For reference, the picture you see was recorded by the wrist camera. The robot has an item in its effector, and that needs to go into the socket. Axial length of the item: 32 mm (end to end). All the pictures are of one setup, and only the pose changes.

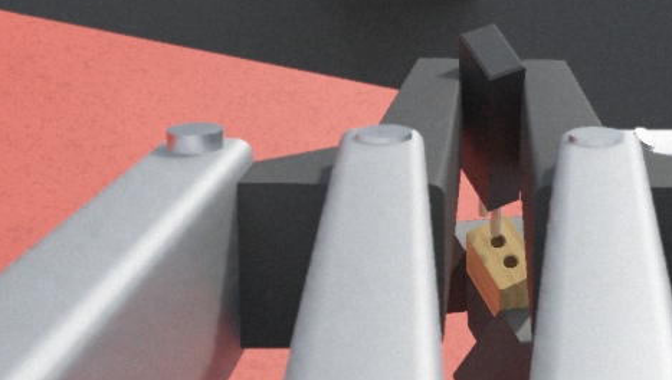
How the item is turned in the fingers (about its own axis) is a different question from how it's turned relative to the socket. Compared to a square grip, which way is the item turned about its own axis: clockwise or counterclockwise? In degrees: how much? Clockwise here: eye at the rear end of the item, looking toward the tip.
27° counterclockwise
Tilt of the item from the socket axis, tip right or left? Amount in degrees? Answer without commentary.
0°
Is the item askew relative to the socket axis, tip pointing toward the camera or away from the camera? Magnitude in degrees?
3° toward
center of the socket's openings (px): (503, 251)
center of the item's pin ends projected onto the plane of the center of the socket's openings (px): (489, 227)
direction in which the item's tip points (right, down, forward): [-0.03, 0.71, 0.70]
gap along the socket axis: 1.0 mm

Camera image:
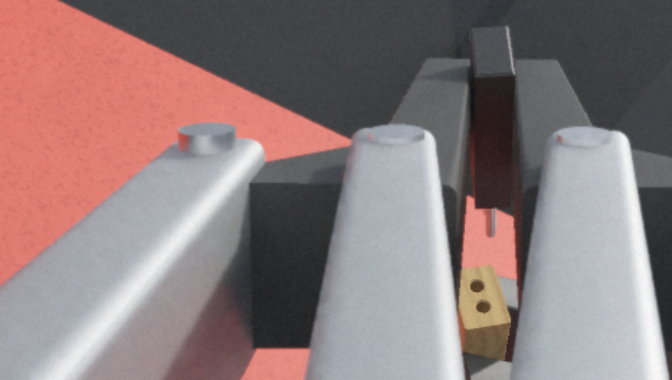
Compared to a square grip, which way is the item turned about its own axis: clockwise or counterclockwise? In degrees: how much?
6° counterclockwise
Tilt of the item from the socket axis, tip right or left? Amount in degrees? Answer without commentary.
5° right
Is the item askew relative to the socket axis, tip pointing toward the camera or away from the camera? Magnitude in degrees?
4° away
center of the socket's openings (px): (479, 296)
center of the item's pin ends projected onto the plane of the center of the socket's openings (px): (481, 274)
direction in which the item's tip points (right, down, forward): [-0.03, 0.71, 0.70]
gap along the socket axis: 10.9 mm

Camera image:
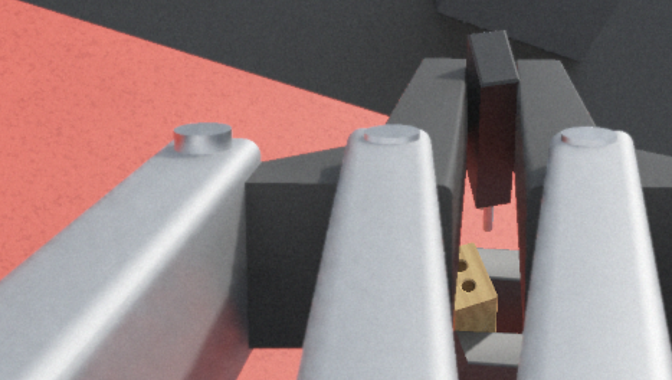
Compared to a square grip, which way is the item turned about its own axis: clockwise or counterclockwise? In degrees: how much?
12° counterclockwise
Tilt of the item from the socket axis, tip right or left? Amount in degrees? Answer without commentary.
1° left
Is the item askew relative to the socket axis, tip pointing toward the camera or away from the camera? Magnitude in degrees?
3° away
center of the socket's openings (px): (464, 275)
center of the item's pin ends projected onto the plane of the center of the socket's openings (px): (484, 270)
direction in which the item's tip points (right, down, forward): [-0.06, 0.67, 0.74]
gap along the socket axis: 12.1 mm

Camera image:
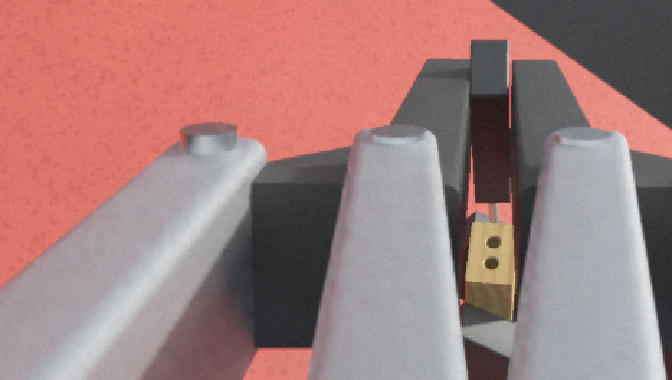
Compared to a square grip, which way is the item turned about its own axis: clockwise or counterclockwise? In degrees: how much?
0°
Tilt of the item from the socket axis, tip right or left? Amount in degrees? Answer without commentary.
1° right
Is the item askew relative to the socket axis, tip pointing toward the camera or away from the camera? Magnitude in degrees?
9° away
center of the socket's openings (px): (492, 252)
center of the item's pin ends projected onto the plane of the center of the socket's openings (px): (493, 234)
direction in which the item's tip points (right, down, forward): [-0.01, 0.60, 0.80]
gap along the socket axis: 5.9 mm

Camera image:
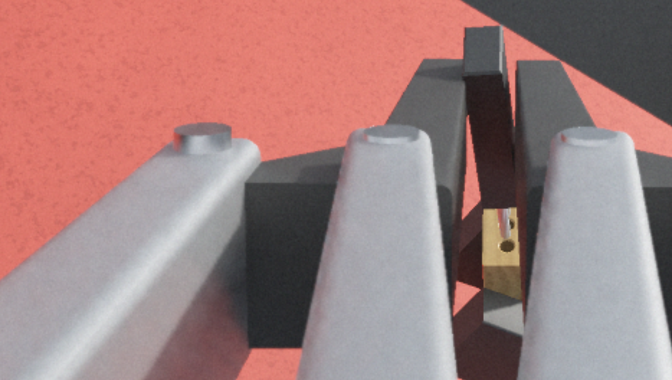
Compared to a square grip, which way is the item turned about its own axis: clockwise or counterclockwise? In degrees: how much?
0°
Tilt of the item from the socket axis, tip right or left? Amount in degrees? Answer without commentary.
3° right
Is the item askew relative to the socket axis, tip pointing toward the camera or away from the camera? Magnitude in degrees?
1° toward
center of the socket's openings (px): (506, 234)
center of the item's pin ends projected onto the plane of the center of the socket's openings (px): (506, 235)
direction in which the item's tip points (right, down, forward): [0.07, 0.72, 0.69]
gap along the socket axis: 2.5 mm

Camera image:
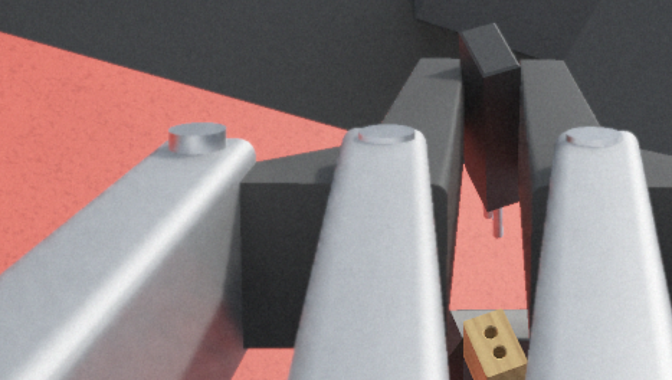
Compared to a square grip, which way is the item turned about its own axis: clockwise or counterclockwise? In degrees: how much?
22° counterclockwise
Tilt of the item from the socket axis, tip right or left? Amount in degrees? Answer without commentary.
1° right
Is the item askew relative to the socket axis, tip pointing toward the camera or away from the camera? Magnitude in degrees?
1° toward
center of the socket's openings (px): (494, 342)
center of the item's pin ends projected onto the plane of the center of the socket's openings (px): (491, 328)
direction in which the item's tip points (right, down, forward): [-0.01, 0.73, 0.69]
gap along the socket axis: 25.0 mm
